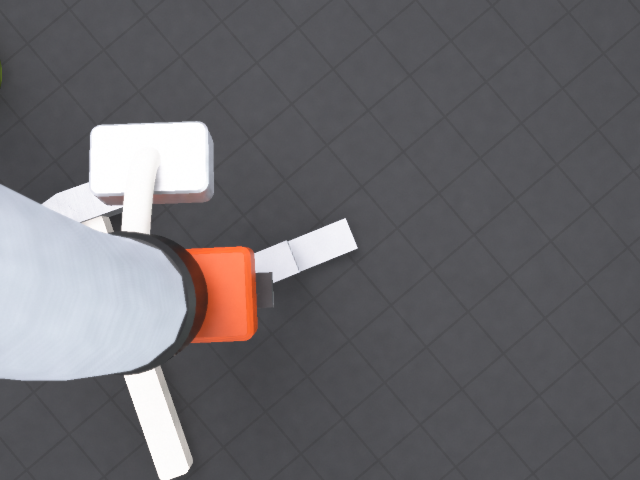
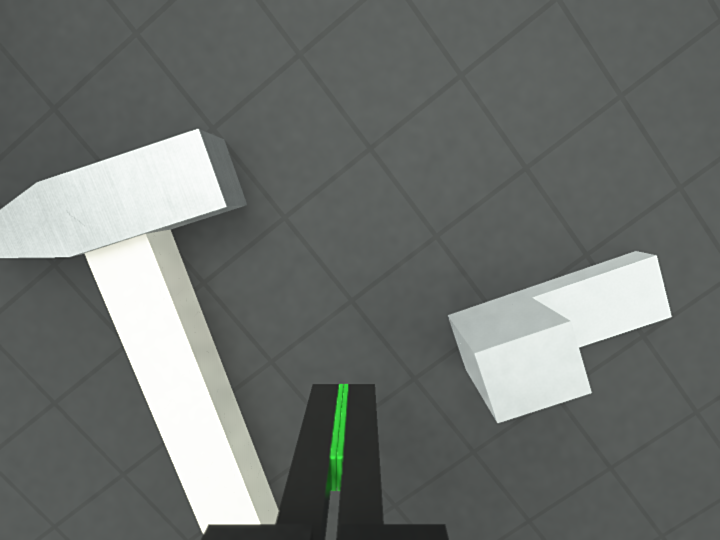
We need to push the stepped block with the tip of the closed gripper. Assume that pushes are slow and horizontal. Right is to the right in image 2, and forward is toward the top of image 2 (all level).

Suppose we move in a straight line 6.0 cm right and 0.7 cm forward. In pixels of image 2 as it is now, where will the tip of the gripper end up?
(514, 377)

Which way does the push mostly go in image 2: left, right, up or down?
right

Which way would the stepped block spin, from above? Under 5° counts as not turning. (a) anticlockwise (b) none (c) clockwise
a

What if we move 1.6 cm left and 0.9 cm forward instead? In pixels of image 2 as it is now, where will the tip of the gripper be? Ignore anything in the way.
(296, 373)
